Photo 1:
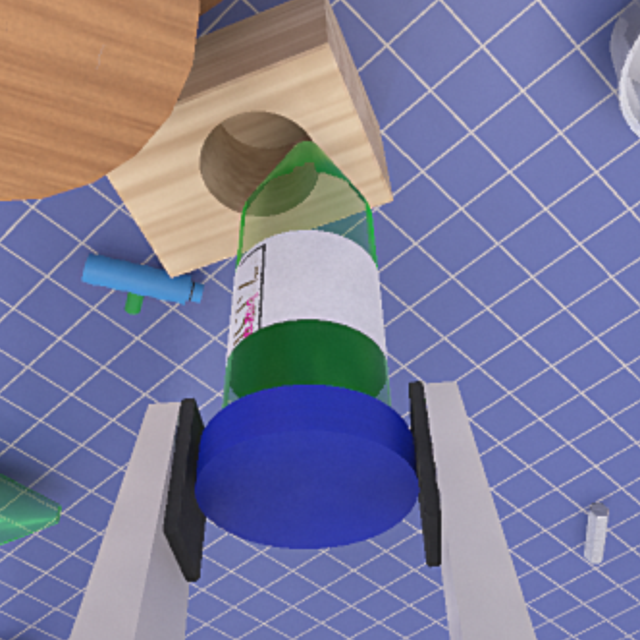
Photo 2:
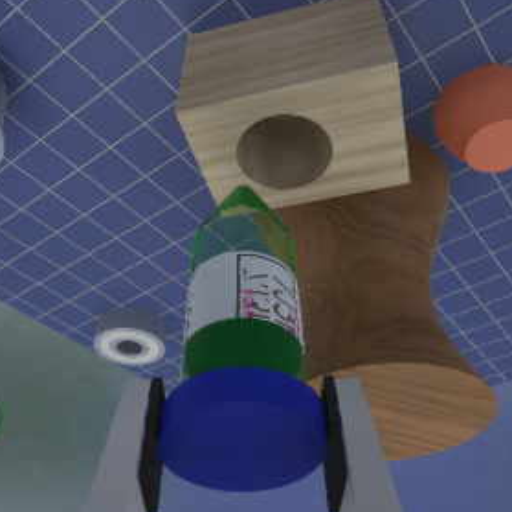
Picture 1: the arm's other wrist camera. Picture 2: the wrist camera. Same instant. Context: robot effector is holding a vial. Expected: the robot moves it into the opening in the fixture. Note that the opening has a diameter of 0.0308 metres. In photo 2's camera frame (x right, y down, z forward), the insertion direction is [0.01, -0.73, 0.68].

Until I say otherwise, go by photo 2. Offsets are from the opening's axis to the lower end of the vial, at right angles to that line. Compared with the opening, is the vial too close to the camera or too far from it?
Too far
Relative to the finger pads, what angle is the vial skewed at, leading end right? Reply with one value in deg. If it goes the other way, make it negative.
0
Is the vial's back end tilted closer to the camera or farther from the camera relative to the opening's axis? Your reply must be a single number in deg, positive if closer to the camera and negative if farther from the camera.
+8
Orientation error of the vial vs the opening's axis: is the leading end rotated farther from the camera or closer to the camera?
Farther
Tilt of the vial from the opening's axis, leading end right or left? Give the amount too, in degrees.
Left, 1 degree
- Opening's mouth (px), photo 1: (259, 165)
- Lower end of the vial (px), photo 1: (306, 153)
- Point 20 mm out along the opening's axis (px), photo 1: (255, 207)
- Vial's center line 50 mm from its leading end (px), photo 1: (307, 311)
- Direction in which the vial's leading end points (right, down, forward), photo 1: [-0.01, -0.63, 0.78]
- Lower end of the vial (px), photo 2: (243, 194)
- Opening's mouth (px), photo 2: (284, 154)
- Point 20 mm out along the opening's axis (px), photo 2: (286, 198)
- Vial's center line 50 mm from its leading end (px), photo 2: (243, 312)
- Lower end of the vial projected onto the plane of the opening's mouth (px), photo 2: (243, 172)
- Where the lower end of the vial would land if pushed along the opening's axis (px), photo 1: (306, 133)
